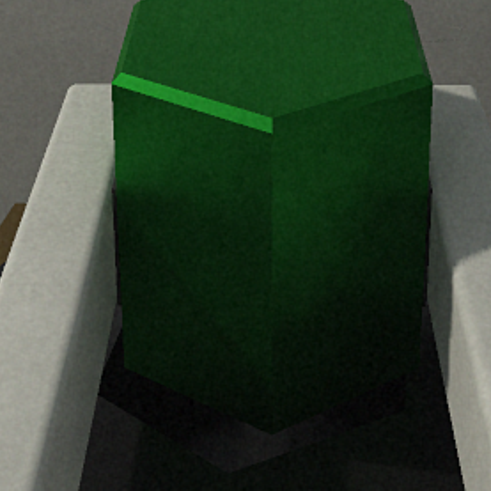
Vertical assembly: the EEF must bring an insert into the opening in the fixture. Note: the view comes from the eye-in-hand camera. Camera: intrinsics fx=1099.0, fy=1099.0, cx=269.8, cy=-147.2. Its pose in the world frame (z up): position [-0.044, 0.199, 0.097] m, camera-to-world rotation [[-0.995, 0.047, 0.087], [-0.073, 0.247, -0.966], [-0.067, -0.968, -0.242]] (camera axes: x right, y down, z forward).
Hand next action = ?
Tilt the insert's top 4° to the left and 3° further from the camera, pivoting on its bottom. Roll it 9° clockwise, as seen from its top. Shift the insert 1.8 mm to the left and 2.2 mm nearer to the camera. Then slide it straight in.
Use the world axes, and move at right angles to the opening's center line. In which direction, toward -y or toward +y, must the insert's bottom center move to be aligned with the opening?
+y
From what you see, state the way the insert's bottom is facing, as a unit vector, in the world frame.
[0.07, -0.05, -1.00]
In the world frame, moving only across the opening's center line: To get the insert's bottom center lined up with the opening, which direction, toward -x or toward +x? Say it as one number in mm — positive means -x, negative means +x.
-1.5
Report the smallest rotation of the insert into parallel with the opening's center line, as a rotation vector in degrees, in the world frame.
[3, 4, 0]
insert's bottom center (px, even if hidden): (271, 315)
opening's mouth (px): (260, 339)
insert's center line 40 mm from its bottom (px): (272, 40)
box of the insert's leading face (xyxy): [136, 229, 407, 425]
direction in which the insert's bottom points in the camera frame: [0.00, 0.96, 0.29]
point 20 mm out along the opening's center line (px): (249, 203)
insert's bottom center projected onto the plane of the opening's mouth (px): (272, 327)
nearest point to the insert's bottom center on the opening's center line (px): (259, 327)
